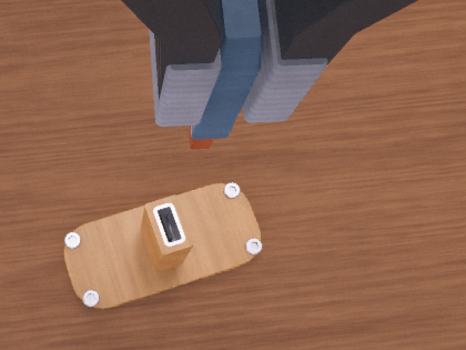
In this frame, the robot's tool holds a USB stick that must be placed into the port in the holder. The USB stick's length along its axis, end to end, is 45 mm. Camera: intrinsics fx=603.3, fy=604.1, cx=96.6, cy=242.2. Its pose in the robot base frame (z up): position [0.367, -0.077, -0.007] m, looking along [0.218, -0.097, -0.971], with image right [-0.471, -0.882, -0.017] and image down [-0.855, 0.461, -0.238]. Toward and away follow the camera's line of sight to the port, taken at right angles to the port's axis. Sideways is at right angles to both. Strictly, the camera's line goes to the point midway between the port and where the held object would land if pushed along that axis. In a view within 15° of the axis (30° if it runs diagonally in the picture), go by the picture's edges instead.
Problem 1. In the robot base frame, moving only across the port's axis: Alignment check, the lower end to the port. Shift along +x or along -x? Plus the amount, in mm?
2.7 mm -x
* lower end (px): [197, 124]
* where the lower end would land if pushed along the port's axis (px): [166, 217]
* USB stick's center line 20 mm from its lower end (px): [212, 80]
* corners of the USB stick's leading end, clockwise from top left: [185, 101], [205, 100], [210, 149], [190, 150]
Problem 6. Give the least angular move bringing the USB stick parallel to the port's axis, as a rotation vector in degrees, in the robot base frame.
[0, 0, 0]
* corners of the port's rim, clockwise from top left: [156, 210], [170, 205], [182, 239], [168, 243]
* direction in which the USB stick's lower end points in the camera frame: [0.02, 0.24, 0.97]
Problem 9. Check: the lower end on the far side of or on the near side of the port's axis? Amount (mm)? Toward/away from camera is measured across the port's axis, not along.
2.2 mm to the far side
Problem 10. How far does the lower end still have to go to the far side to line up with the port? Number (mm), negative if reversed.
-2.2
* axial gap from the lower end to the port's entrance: 75.1 mm
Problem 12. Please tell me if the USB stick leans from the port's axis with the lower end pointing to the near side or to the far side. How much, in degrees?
0°
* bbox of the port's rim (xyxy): [156, 205, 182, 243]
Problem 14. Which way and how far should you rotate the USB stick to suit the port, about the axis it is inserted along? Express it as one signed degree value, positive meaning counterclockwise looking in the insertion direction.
+15°
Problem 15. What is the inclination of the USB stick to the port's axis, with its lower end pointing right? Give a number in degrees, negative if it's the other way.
0
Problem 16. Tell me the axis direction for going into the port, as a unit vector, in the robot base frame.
[0.00, 0.00, -1.00]
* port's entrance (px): [169, 224]
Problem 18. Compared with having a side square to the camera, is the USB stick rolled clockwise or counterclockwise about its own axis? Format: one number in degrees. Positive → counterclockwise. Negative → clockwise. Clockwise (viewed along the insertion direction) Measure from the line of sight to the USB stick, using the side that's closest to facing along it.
22
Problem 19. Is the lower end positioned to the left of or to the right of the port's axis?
left
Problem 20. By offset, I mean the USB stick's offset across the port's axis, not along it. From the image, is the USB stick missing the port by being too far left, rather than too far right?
Yes
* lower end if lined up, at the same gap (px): [202, 135]
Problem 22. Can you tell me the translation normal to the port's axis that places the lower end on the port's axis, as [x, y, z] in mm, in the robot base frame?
[-2.7, 0.5, 0.0]
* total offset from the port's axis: 2.8 mm
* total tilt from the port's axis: 0°
